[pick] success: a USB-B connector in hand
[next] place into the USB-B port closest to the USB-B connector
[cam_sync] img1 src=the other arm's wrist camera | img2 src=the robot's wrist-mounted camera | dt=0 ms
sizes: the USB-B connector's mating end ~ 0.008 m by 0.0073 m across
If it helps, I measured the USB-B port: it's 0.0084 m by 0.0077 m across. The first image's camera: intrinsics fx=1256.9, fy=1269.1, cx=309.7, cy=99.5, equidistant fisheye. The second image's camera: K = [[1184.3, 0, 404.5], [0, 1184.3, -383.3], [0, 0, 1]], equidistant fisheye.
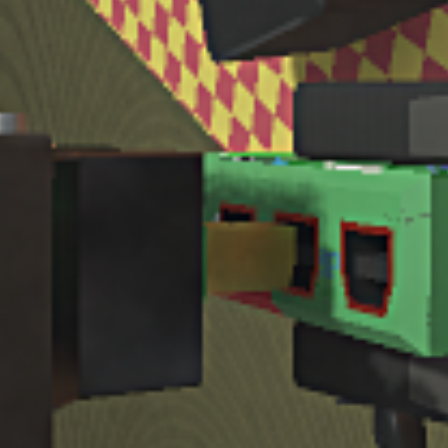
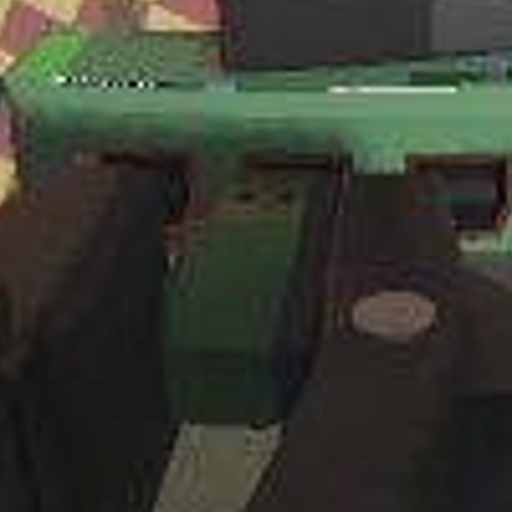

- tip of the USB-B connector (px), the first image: (278, 254)
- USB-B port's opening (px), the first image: (296, 254)
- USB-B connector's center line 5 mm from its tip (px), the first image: (240, 256)
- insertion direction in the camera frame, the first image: [0.86, 0.00, 0.51]
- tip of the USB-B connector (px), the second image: (277, 204)
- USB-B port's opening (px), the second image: (300, 196)
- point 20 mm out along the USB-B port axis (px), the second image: (269, 316)
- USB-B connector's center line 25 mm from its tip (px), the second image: (232, 356)
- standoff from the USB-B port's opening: 1.2 mm
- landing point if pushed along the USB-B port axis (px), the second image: (279, 197)
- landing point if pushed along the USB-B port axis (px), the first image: (288, 254)

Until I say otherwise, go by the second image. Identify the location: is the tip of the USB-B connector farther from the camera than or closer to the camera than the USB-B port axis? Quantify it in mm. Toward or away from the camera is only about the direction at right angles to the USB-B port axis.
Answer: farther, 0.7 mm

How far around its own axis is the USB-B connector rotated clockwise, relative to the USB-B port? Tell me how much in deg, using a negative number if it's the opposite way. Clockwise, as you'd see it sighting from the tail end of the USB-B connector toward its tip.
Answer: -0.3
